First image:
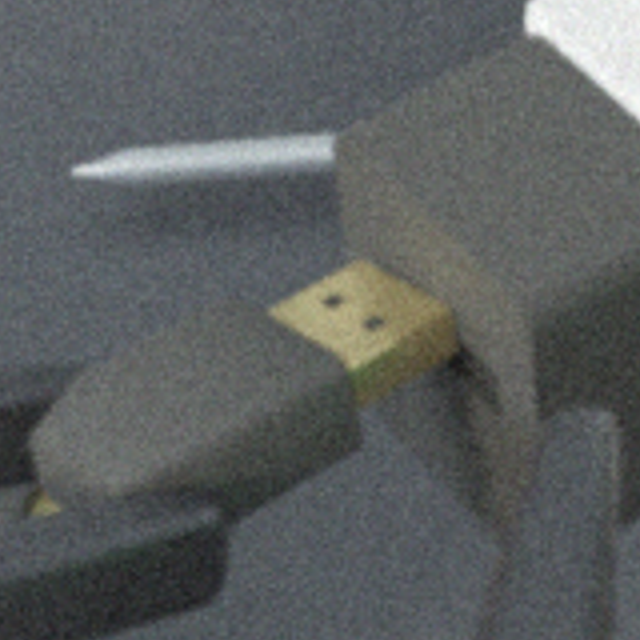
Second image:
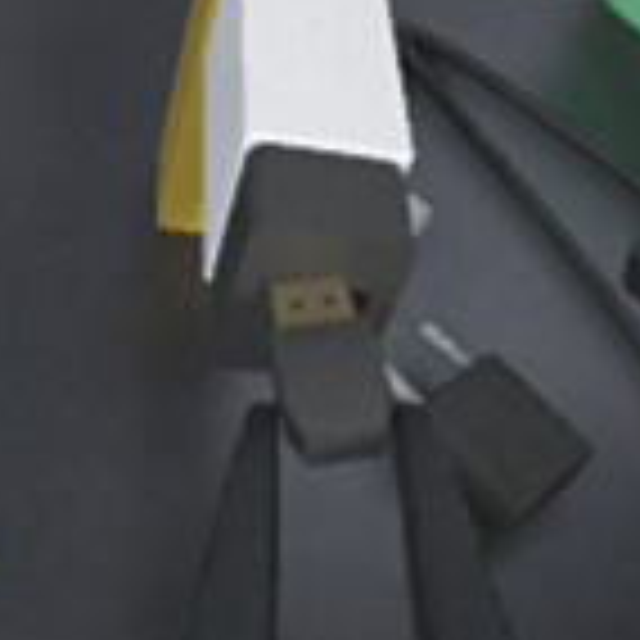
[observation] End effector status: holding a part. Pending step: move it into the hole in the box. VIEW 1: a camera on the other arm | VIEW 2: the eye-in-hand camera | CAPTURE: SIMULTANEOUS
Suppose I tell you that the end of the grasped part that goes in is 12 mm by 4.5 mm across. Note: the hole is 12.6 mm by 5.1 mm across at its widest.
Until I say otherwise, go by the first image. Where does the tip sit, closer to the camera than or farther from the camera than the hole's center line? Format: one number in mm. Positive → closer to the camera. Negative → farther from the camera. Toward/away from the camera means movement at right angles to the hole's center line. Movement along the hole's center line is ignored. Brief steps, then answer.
The first image: tip at (410, 304), hole at (455, 353)
The second image: tip at (306, 288), hole at (330, 298)
Let g be the gap along the axis, d the offset away from the first image's camera, and s the offset downward in the first image
s ≈ -5.4 mm
In the first image it looks 1.2 mm out along the axis: 0.94 g + 0.35 d = 1.2
In the second image it looks -3.7 mm across the axis (right is positive): -0.83 d + 0.55 s = -3.7
Solving: g = 0.9 mm, d = 0.9 mm
So: -0.9
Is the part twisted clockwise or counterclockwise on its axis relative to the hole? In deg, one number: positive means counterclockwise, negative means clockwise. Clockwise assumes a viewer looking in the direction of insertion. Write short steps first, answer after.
Across its tip, its midline runs from (406, 282) to (414, 327)
Matched to the hole, that would run from (410, 285) to (410, 324)
So it's rolled about 14° counterclockwise
So: 14
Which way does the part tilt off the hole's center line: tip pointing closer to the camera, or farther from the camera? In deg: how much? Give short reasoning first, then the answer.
If it were straight, the part would be seen about 70° from end-on
It's seen about 62° from end-on
Its back end leans 70 - 62 = 8° closer to the camera, so its tip points farther from the camera
So: 8° farther
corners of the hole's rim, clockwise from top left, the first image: (410, 289), (498, 378), (502, 418), (414, 330)
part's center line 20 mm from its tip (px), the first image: (218, 414)
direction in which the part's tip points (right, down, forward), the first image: [0.72, -0.47, 0.52]
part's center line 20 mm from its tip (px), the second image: (329, 379)
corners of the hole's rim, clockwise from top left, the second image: (297, 283), (371, 292), (362, 312), (289, 303)
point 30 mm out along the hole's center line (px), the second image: (343, 449)
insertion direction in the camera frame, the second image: [-0.05, -0.82, 0.57]
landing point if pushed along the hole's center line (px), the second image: (306, 284)
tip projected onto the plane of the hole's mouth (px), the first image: (420, 299)
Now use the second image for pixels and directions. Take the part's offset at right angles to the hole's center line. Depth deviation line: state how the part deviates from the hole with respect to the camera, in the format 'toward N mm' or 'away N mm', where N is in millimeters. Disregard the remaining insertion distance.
toward 4.0 mm
